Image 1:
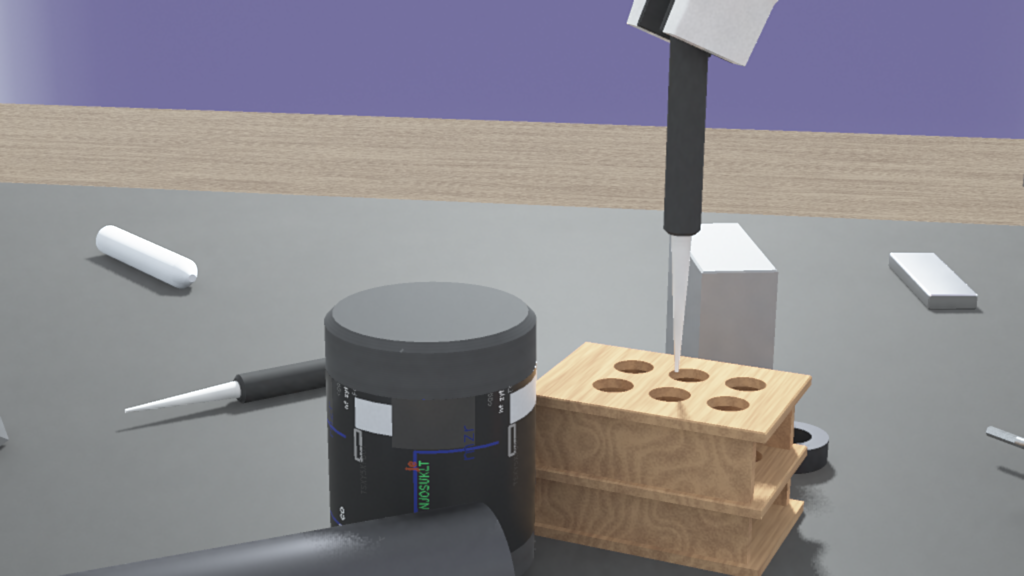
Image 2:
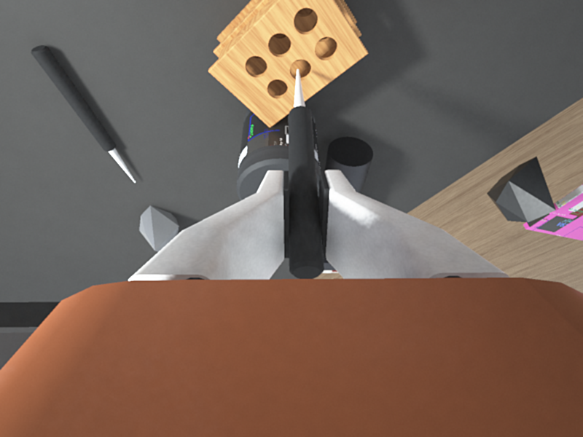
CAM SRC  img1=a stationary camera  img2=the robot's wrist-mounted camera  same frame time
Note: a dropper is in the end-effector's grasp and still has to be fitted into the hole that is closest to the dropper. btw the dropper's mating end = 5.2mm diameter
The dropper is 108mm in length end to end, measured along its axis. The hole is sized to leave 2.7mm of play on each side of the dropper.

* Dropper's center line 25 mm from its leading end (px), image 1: (680, 276)
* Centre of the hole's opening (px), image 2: (300, 70)
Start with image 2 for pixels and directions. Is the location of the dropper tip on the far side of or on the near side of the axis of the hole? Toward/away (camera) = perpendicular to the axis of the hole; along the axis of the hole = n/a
Near side
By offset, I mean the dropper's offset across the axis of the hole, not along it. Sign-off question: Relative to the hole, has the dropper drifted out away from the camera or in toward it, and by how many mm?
In toward the camera, 3 mm
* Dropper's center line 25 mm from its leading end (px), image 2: (299, 99)
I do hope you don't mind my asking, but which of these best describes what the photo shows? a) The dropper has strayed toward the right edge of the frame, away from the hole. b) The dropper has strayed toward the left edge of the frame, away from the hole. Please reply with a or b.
b
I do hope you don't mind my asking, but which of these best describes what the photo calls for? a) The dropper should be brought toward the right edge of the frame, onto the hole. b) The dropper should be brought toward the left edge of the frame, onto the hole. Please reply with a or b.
a
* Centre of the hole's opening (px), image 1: (669, 394)
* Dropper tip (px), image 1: (676, 371)
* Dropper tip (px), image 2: (297, 70)
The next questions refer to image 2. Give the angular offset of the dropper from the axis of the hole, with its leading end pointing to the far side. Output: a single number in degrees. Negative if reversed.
+1
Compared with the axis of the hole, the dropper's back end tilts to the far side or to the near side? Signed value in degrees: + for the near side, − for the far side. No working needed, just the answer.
+1
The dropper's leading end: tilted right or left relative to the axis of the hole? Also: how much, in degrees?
1° right
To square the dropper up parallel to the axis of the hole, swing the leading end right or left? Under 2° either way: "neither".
neither
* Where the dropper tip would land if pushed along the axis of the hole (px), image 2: (297, 64)
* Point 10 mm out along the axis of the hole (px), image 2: (301, 80)
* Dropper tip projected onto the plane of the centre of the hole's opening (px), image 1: (675, 390)
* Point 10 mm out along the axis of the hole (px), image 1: (671, 357)
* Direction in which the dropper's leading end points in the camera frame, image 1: [-0.01, 0.96, 0.28]
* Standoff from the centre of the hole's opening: 0.005 m
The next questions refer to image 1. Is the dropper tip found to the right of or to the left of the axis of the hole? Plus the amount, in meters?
0.001 m right
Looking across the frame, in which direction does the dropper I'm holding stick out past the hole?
To the right.
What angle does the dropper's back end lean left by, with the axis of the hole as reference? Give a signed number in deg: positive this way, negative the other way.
0
